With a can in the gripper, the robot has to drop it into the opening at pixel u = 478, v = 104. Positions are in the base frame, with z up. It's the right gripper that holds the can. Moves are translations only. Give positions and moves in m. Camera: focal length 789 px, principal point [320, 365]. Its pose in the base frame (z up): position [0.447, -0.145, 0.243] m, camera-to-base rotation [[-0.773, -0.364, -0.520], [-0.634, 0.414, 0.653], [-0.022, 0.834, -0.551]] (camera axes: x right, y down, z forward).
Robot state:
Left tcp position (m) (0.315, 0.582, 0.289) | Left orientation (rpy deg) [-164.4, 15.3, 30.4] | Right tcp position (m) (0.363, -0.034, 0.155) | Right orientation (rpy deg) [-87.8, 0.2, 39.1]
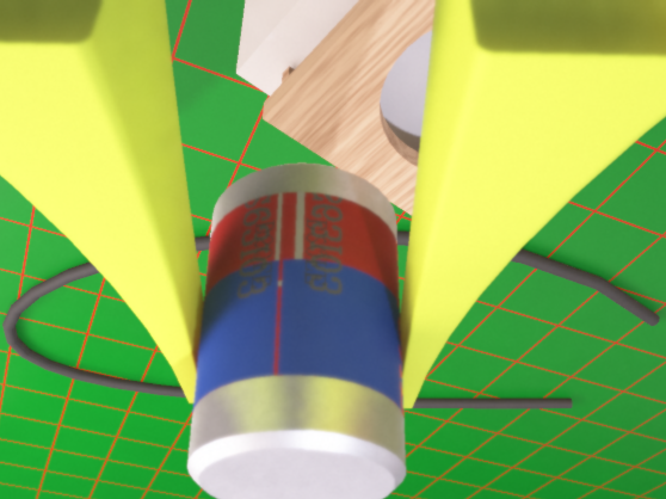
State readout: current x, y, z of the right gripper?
(0.363, -0.034, 0.155)

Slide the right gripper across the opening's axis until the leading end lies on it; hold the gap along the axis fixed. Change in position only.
(-0.032, -0.025, 0.000)

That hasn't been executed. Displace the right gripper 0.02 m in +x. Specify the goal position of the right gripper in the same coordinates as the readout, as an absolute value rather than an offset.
(0.383, -0.034, 0.155)
